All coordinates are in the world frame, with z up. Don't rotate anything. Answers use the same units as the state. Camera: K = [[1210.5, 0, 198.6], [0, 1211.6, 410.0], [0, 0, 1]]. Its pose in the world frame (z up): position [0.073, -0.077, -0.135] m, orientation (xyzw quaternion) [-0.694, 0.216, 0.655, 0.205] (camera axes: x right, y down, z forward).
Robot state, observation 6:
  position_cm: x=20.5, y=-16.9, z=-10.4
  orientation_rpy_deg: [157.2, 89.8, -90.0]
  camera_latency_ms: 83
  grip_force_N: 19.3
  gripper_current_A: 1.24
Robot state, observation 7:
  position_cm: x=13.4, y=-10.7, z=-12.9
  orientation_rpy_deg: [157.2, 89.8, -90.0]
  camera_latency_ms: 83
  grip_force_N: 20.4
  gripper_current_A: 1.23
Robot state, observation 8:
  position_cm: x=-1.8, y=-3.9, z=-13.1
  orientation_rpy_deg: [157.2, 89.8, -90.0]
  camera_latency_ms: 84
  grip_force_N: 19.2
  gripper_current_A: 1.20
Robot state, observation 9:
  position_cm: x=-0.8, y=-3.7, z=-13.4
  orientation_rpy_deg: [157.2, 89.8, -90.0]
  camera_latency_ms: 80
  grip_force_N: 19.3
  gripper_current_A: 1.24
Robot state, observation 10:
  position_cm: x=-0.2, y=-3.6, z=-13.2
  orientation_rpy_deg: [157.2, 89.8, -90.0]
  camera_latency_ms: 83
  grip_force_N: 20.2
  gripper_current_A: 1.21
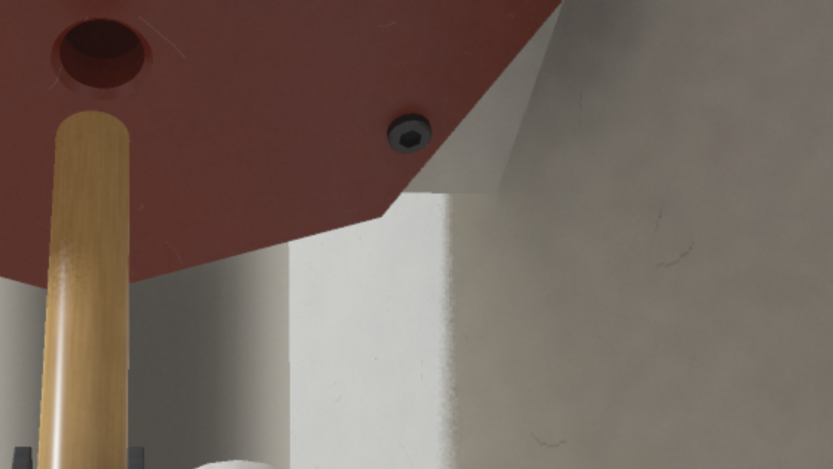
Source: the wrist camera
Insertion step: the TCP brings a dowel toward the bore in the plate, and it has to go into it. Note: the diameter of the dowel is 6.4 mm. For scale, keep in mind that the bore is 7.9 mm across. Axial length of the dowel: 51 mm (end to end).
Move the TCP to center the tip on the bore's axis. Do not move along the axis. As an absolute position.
x=-0.2, y=-3.6, z=-13.3

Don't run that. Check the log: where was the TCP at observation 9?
x=-0.8, y=-3.7, z=-13.4

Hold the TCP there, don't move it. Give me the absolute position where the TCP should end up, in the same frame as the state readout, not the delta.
x=-0.2, y=-3.6, z=-13.2
